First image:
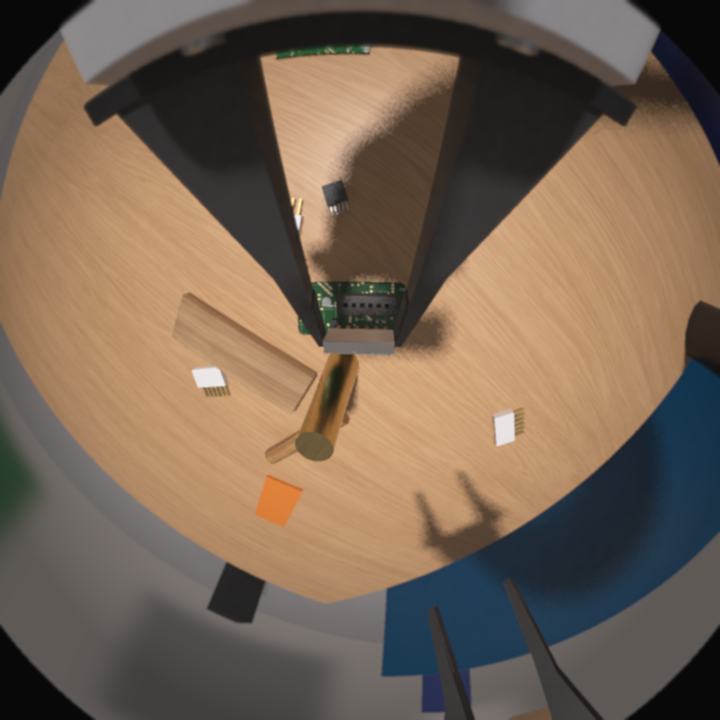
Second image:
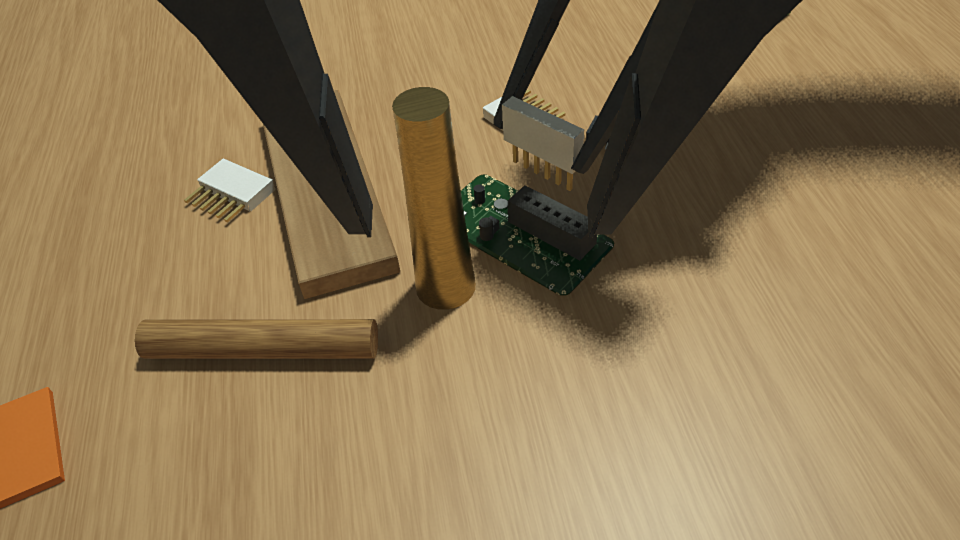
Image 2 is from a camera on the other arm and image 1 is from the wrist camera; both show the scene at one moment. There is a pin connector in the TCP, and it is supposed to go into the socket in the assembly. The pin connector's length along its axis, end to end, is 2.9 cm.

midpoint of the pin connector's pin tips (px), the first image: [362, 327]
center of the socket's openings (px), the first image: [366, 305]
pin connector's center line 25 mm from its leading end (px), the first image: [358, 345]
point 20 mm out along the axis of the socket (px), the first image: [363, 313]
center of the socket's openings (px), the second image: [551, 211]
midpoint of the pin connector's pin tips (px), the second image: [542, 175]
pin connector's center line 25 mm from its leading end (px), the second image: [542, 124]
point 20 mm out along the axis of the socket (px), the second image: [552, 174]
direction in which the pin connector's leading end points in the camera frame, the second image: [0.06, 0.63, 0.78]
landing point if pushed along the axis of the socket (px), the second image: [541, 219]
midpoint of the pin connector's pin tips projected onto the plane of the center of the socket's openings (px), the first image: [365, 316]
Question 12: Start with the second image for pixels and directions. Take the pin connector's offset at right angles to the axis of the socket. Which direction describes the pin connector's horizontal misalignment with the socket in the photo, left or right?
Left
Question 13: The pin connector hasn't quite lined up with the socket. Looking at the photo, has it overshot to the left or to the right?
It has overshot to the left.
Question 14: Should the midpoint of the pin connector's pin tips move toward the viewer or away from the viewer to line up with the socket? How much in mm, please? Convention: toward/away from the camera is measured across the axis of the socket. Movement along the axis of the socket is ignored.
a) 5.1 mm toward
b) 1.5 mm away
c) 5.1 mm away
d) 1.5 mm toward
c
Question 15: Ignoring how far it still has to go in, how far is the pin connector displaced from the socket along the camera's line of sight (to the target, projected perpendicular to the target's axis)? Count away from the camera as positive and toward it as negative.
-5.1 mm
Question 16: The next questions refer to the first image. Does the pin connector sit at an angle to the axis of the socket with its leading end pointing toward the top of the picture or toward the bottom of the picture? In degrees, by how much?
up, 2°
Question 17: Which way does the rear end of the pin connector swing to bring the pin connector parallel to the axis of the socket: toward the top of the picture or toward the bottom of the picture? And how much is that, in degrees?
up, 2°
